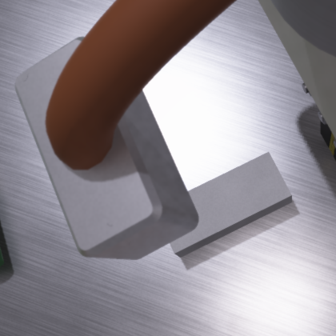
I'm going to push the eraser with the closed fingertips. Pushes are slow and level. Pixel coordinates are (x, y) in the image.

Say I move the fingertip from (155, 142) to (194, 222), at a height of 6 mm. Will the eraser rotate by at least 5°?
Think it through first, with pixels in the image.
In the image, it goes mostly down.
The center of mass is at (224, 205).
The push's line passes left of the center of mass.
Pushing down, left of the center of mass, turns it counterclockwise.
Answer: Yes
